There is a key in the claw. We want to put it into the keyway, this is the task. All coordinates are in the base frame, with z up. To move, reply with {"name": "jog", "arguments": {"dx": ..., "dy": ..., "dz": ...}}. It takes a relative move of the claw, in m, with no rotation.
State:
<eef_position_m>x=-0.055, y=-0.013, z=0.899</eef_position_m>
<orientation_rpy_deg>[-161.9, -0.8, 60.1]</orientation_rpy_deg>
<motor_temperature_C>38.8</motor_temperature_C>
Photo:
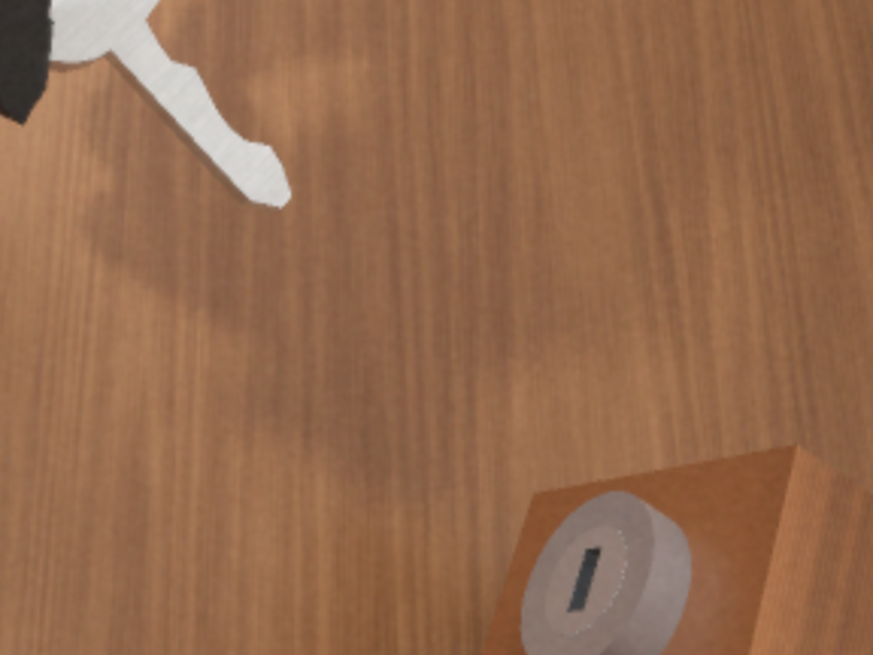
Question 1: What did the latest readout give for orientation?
[-161.9, -0.8, 60.1]
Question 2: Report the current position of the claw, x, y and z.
x=-0.055, y=-0.013, z=0.899
